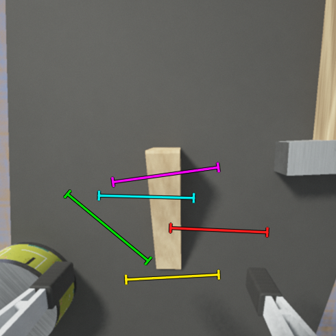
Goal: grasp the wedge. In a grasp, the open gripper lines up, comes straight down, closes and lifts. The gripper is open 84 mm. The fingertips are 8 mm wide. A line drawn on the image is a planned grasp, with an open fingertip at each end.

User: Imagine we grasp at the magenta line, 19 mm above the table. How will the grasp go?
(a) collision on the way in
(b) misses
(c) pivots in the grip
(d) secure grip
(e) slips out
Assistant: d
